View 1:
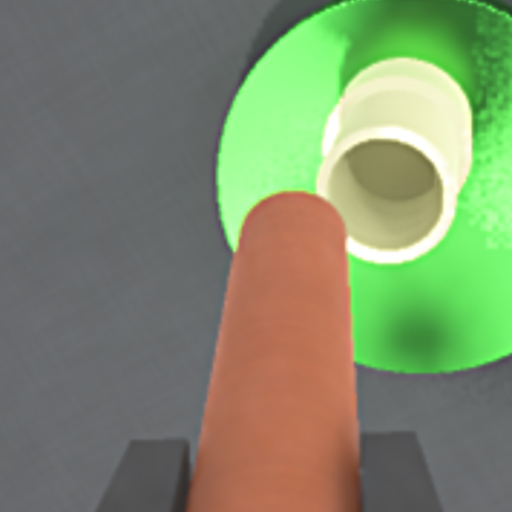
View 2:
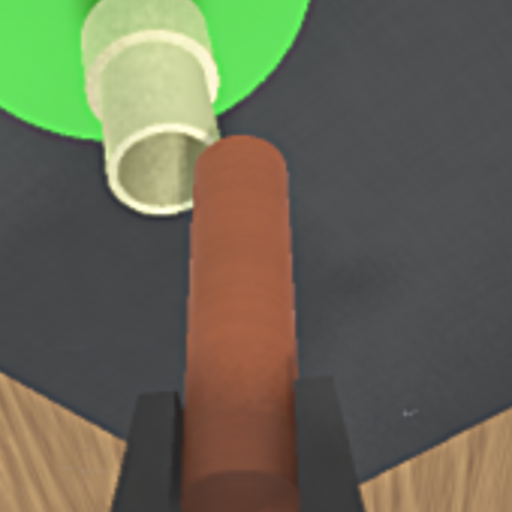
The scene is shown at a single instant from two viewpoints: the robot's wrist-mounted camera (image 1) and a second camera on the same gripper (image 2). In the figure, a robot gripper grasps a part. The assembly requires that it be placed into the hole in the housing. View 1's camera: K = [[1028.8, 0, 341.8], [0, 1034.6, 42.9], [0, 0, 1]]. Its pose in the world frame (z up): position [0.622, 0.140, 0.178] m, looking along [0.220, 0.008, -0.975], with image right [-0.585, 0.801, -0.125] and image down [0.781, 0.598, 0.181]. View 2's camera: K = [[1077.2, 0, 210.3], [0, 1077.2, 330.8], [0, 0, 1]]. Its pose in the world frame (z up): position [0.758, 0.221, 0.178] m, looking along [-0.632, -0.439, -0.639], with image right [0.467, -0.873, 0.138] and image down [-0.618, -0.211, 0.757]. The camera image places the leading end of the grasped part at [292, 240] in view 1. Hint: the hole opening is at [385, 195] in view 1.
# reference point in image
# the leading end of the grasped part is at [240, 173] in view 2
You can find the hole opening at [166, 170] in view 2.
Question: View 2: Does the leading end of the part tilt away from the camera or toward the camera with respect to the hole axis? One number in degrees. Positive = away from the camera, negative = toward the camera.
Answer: 4
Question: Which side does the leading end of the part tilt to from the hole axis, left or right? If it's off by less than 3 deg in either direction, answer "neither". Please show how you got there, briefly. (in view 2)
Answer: Leading end at [240, 173]
50 mm back along its center line: [242, 440]
If it were straight, that would be at [305, 450]
The difference has a component of 60.2 px left
At about 8.43 px/mm, that's 60.2 / 8.43 = 7.1 mm
Its back end leans asin(7.1 / 50) = 8° that way, so its leading end points right
So: Right
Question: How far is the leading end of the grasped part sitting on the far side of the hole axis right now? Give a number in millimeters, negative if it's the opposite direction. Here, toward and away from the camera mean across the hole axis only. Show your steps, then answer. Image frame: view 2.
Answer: View 2: leading end at [240, 173], hole at [166, 170]
View 1: leading end at [292, 240], hole at [385, 195]
Let g be the gap along the axis, d the offset away from view 2's camera, and s the offset to the right in view 2
s ≈ 11.0 mm
In view 2 it looks 2.2 mm out along the axis: 0.66 g + 0.75 d - 0.04 s = 2.2
In view 1 it looks 8.4 mm out along the axis: 0.33 g - 0.92 d + 0.22 s = 8.4
Solving: g = 8.1 mm, d = -3.6 mm
So: -3.6
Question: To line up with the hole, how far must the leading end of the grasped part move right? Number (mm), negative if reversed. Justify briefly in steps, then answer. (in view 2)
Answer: Leading end at [240, 173], hole at [166, 170]
Gap along the axis ≈ 8.0 mm
Pushed straight in, it lands at [232, 139]
Its miss has a component of 70.6 px right
Scale that way ≈ 6.43 px/mm
Offset = 70.6 / 6.43 = 11.0 mm
So: -11.0
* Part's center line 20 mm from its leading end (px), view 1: [287, 323]
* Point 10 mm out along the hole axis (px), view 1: [378, 222]
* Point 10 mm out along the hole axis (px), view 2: [174, 214]
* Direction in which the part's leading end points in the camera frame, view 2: [0.01, -0.73, 0.69]
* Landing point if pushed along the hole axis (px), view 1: [302, 218]
